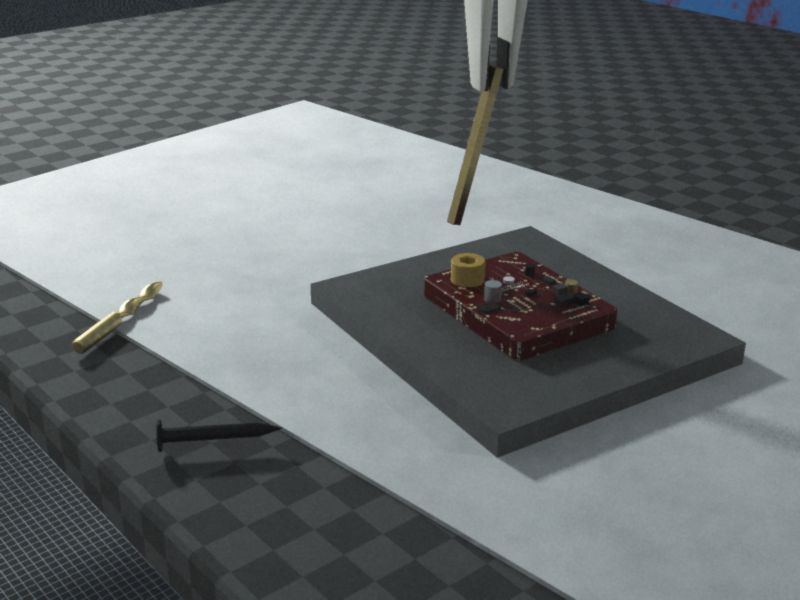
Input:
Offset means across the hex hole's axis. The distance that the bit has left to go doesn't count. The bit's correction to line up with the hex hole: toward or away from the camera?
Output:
Toward

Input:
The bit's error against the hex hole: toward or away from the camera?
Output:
Away

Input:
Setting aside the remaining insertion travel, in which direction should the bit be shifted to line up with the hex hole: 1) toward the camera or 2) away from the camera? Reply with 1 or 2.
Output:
1

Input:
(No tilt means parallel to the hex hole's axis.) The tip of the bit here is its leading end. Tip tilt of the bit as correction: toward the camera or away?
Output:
As correction, the tip should be tilted 2° away from the camera.

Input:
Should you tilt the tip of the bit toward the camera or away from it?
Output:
away

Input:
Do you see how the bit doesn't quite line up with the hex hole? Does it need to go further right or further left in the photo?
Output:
It needs to go further right.

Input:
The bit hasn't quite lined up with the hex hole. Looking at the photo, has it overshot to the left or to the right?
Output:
It has overshot to the left.

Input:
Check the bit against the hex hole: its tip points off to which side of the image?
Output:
Left
